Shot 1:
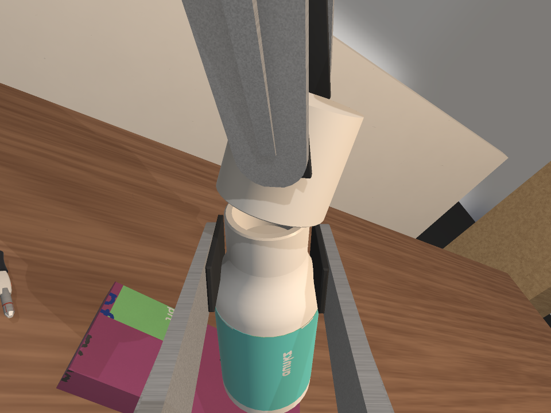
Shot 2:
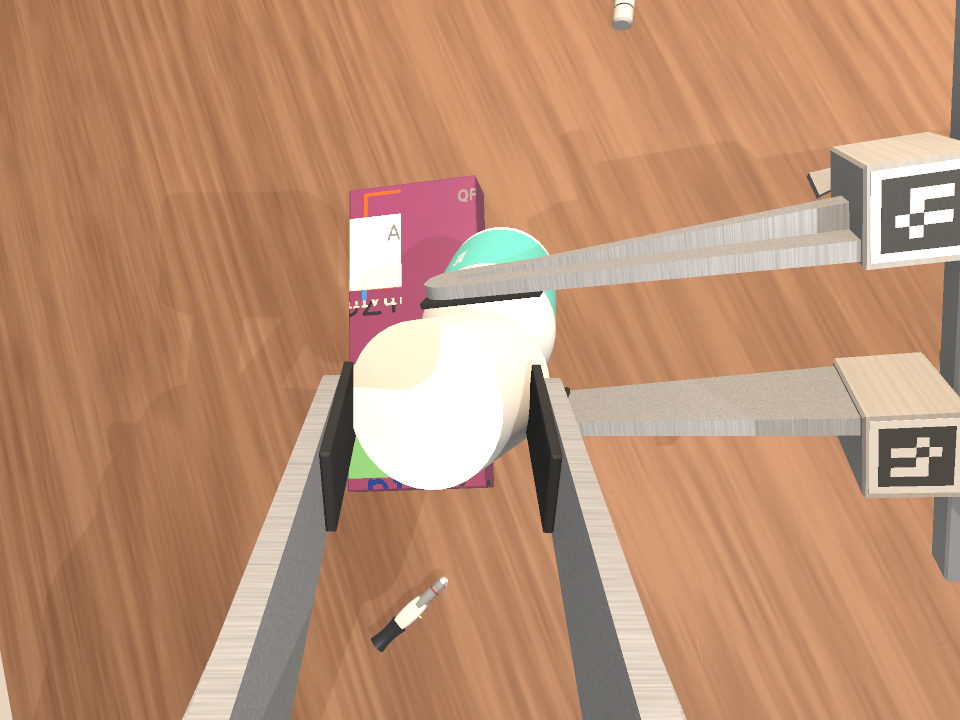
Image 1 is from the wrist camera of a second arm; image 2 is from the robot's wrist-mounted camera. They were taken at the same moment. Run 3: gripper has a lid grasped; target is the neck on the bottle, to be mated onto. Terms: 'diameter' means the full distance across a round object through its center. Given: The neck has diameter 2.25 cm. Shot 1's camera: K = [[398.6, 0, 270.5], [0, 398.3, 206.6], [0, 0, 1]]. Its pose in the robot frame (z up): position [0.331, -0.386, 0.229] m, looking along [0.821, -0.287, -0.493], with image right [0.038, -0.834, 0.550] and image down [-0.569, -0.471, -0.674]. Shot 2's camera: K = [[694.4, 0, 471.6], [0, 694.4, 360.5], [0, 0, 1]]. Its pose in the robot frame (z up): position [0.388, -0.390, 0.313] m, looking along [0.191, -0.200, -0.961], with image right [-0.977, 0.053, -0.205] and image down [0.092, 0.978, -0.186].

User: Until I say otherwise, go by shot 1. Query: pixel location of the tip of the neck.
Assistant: (267, 211)
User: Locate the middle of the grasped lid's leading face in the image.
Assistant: (270, 199)
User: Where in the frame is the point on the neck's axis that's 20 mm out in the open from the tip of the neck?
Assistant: (267, 141)
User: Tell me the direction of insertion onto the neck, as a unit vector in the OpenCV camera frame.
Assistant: [-0.01, 0.80, 0.60]
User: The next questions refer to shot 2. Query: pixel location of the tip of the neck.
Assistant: (475, 377)
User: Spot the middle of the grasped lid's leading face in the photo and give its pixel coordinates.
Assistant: (481, 382)
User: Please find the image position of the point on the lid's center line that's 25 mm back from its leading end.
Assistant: (424, 404)
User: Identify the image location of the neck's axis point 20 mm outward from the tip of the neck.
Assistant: (462, 422)
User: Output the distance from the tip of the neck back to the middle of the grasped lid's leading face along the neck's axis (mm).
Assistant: 5.1 mm
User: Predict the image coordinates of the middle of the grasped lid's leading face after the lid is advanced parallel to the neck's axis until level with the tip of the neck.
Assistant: (484, 372)
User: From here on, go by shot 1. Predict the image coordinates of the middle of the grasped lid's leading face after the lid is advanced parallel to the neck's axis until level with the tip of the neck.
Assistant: (270, 215)
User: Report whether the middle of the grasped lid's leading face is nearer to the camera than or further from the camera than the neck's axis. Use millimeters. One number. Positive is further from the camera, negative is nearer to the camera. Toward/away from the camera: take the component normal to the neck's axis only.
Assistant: -2.1
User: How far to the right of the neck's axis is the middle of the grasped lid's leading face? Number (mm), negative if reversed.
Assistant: 0.9
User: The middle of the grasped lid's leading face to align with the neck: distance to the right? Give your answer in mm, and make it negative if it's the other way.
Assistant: -0.9
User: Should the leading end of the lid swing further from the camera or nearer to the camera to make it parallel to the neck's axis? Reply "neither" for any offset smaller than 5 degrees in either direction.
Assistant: Further
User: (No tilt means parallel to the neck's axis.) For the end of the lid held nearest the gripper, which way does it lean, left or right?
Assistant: right
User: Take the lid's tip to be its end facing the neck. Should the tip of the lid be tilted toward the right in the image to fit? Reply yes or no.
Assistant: yes
